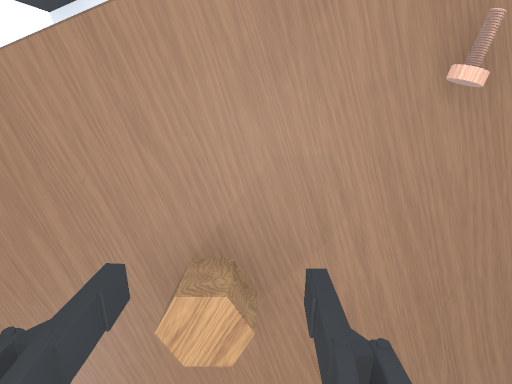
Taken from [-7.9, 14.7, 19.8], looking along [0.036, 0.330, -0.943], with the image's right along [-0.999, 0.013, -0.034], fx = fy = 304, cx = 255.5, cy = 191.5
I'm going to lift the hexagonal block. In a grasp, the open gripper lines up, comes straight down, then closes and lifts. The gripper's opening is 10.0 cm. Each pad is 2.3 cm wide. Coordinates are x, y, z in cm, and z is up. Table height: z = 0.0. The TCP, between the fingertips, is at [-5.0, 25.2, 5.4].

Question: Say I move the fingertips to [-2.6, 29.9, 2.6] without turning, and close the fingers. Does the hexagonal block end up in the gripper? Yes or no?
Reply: Yes

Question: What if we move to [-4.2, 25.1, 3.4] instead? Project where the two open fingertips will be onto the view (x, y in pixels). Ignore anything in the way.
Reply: [130, 260] and [289, 264]

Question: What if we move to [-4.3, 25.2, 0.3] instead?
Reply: [149, 238] and [287, 241]
